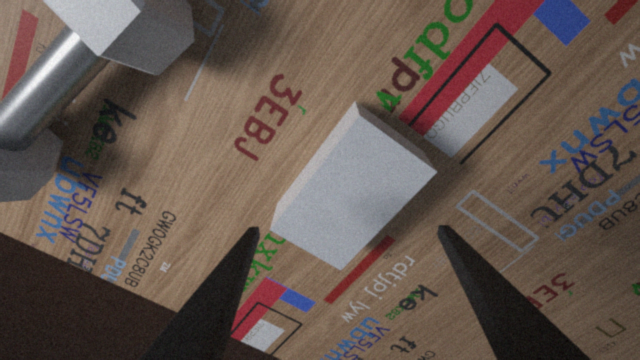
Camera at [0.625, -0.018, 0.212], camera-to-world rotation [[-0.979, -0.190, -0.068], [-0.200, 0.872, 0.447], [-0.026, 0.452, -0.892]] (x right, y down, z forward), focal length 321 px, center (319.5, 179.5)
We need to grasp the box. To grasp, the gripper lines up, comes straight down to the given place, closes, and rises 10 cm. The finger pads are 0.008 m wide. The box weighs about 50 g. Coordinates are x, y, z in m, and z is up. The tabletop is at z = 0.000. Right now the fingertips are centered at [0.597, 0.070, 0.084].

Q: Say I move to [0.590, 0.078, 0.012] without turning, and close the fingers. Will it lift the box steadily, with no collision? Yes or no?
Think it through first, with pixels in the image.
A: Open fingertips: [287, 181] and [410, 179]
Their height above the table: 0.012 m
Way in: clear.
The fingers overlap it by 0.022 m from their tips.
Width at the pads: 0.078 m
Once gripped, the pads press on it about 30° from head-on.
Weight: about 50 g
Center of mass: [347, 189], 0.005 m horizontally from the middle of where it's gripped
The pads can hold that.
Answer: Yes

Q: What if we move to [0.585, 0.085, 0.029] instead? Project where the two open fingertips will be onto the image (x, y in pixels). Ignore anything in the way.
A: [290, 202] and [420, 200]

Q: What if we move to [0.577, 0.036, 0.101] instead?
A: [310, 197] and [531, 194]

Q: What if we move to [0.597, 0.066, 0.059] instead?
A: [269, 198] and [426, 196]

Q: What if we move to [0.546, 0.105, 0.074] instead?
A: [342, 284] and [494, 284]
